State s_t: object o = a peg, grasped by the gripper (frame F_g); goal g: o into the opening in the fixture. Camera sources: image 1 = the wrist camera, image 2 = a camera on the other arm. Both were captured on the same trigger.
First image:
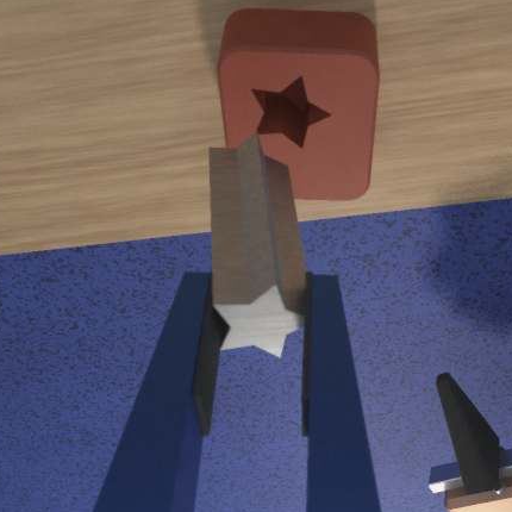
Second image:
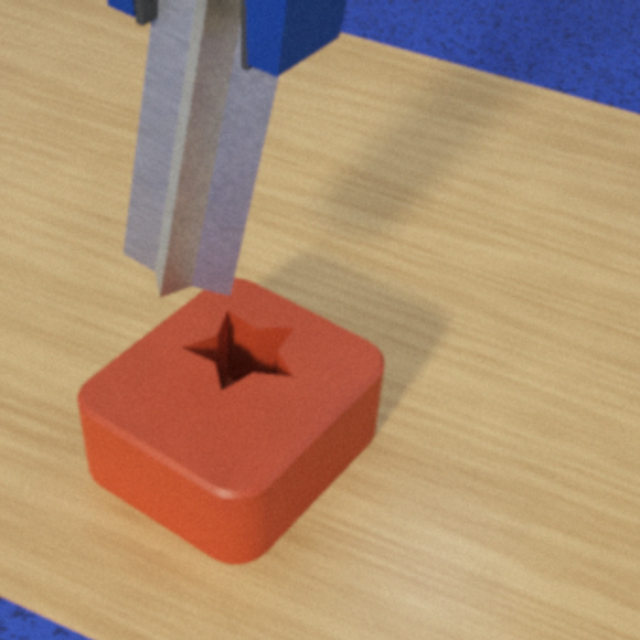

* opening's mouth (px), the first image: [288, 113]
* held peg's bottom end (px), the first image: [246, 167]
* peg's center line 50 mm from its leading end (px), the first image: [259, 301]
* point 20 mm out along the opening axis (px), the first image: [285, 161]
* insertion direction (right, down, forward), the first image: [-0.01, -0.80, 0.60]
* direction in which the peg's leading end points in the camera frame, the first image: [-0.15, -0.72, 0.67]
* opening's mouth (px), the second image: [243, 349]
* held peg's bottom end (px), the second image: [183, 264]
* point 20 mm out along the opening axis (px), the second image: [244, 264]
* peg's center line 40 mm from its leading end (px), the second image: [220, 53]
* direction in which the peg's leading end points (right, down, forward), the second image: [-0.22, 0.65, 0.72]
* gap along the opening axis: 17.5 mm
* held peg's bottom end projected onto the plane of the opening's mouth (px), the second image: [187, 338]
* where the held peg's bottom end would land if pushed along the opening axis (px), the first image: [251, 126]
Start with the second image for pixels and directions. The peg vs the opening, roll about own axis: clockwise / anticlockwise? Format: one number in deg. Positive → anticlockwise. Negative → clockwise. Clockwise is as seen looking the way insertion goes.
0.0
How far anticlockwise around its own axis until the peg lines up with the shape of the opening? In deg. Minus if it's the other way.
0.0
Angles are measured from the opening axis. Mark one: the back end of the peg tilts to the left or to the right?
right
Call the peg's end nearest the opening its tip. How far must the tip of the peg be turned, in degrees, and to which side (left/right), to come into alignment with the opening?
10.1 degrees, right
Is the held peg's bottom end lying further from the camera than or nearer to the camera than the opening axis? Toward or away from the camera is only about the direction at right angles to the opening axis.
further
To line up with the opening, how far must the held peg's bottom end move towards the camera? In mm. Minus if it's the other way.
3.2
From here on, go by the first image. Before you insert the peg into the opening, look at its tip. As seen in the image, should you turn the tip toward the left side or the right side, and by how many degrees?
The right side, 7.1 degrees
